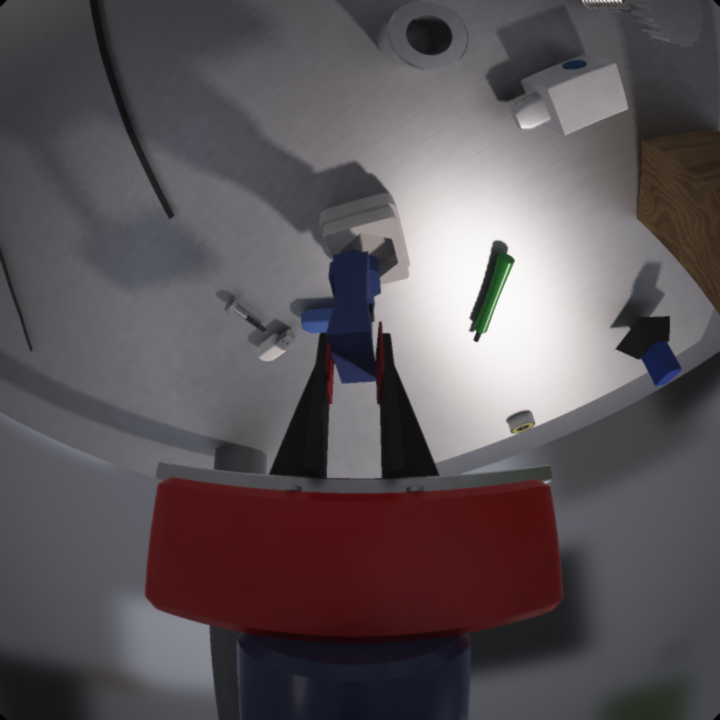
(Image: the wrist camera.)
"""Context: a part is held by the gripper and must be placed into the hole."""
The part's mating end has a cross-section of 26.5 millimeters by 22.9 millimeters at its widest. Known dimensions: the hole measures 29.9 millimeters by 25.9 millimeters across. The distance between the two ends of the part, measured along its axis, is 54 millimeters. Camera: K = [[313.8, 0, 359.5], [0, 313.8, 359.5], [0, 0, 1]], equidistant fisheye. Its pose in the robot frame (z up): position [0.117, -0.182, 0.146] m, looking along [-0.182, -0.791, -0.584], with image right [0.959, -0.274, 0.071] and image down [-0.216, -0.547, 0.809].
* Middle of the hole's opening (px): [369, 257]
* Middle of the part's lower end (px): [355, 269]
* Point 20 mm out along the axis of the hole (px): [373, 284]
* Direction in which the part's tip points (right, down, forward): [0.00, -0.83, 0.56]
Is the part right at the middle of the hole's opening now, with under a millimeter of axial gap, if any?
Yes
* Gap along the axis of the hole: 1 mm
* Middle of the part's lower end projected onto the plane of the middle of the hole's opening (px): [355, 268]
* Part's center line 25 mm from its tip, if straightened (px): [359, 304]
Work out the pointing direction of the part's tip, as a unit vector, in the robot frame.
[0.07, 0.00, -1.00]
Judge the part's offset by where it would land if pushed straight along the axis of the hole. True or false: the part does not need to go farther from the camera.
True
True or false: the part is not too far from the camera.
False
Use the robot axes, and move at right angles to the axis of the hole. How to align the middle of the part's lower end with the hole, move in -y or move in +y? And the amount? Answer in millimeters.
+y, 4 mm
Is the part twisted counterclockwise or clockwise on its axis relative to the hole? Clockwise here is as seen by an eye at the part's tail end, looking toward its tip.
Clockwise
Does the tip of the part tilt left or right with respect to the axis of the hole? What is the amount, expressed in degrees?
Right, 4°
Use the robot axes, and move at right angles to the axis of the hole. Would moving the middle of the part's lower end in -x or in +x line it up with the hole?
+x
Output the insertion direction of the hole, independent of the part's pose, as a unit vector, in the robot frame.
[0.00, 0.00, -1.00]
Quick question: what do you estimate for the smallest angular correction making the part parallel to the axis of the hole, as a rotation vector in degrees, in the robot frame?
[0, 4, 0]
